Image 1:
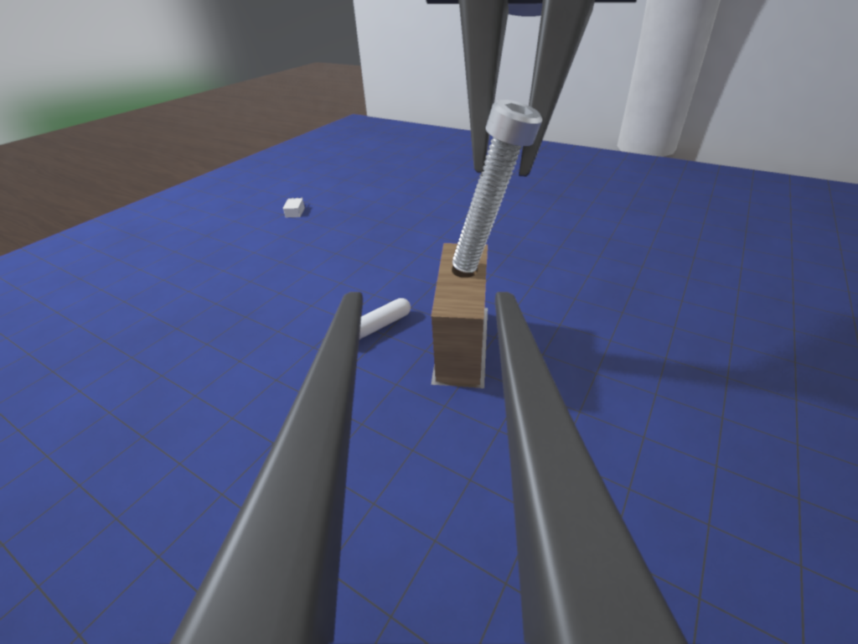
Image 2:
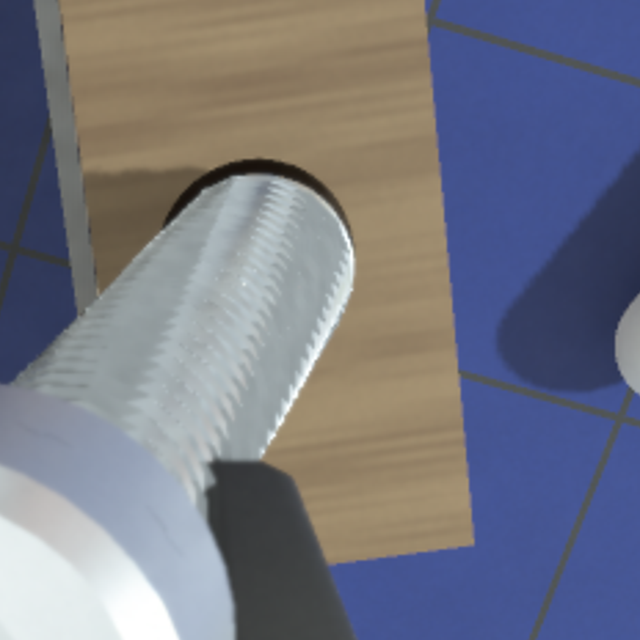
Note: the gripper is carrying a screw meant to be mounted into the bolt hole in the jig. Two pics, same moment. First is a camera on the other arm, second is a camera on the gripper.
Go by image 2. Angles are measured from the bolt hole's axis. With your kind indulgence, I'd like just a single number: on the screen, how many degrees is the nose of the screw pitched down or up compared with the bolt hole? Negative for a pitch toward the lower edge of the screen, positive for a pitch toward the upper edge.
+5°

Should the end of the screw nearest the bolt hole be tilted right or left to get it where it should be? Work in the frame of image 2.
left
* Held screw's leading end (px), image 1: (464, 265)
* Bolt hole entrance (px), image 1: (464, 269)
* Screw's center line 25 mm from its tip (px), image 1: (476, 231)
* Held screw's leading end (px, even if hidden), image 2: (262, 265)
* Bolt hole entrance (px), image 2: (255, 258)
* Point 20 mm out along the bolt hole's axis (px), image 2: (279, 292)
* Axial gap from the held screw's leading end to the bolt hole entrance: 3.2 mm
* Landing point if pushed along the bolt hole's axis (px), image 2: (259, 260)
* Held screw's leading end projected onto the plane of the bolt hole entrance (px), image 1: (464, 269)
